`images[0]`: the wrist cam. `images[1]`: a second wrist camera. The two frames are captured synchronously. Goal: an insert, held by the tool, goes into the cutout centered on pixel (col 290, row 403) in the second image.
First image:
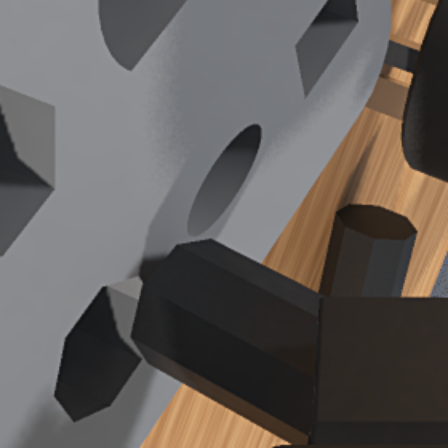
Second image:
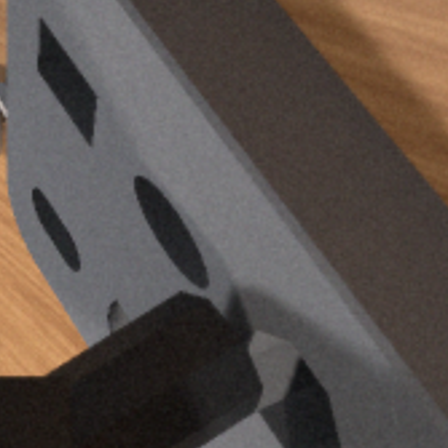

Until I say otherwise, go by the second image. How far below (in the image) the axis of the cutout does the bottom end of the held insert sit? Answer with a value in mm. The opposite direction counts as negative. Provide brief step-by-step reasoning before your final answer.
Tip at (218, 351), cutout at (290, 403)
Gap along the axis ≈ 4.0 mm
Pushed straight in, it lands at (246, 337)
Its miss has a component of 77.8 px toward the top of the picture
Scale that way ≈ 8.41 px/mm
Offset = 77.8 / 8.41 = 9.3 mm
Answer: -9.3
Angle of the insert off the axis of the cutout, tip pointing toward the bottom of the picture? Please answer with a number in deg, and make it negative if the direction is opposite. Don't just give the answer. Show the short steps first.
Tip at (218, 351)
10 mm back along its center line: (149, 394)
If it were straight, that would be at (145, 386)
The difference has a component of 9.6 px toward the bottom of the picture
At about 8.43 px/mm, that's 9.6 / 8.43 = 1.1 mm
Its back end leans asin(1.1 / 10) = 6° that way, so its tip points toward the top of the picture
Answer: -6
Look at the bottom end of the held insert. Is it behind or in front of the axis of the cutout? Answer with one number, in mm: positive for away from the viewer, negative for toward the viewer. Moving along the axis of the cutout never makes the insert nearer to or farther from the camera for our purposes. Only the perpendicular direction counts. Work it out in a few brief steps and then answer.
The second image: tip at (218, 351), cutout at (290, 403)
The first image: tip at (179, 301), cutout at (106, 349)
Let g be the gap along the axis, d the offset away from the second image's camera, and s the offset downward in the second image
s ≈ -9.3 mm
In the second image it looks 4.6 mm out along the axis: 0.91 g + 0.42 d + 0.02 s = 4.6
In the first image it looks 5.2 mm out along the axis: 0.88 g - 0.38 d - 0.28 s = 5.2
Solving: g = 4.1 mm, d = 2.6 mm
Answer: 2.6
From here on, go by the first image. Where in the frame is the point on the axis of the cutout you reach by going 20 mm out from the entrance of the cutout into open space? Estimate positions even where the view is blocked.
(251, 416)
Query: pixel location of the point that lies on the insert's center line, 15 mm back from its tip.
(278, 353)
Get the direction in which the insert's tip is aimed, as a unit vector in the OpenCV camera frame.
[-0.84, -0.44, 0.31]
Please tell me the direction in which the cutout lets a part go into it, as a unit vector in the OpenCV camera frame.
[-0.89, -0.39, 0.21]
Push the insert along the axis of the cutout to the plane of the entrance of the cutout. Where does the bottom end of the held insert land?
(151, 288)
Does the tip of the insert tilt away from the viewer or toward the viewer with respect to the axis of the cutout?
away
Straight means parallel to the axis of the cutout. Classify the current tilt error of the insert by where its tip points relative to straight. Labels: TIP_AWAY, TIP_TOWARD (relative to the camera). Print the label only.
TIP_AWAY
